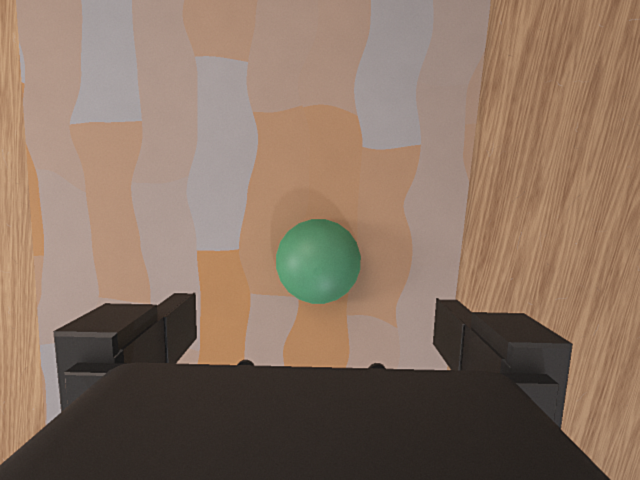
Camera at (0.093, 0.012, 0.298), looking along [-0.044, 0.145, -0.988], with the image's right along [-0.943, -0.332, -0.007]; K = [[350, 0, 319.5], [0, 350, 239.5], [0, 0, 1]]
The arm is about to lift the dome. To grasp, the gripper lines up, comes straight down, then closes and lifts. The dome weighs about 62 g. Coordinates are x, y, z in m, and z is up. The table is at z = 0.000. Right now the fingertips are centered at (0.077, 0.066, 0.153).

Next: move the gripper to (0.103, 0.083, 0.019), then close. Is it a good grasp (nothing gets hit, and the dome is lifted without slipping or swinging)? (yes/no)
no

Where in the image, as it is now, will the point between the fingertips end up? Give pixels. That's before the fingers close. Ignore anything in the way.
(280, 265)

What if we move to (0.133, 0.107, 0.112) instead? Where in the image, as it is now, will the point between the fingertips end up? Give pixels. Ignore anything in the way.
(197, 324)

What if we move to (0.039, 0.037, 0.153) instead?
(422, 285)

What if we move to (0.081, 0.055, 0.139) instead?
(315, 282)

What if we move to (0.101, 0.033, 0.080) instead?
(298, 214)
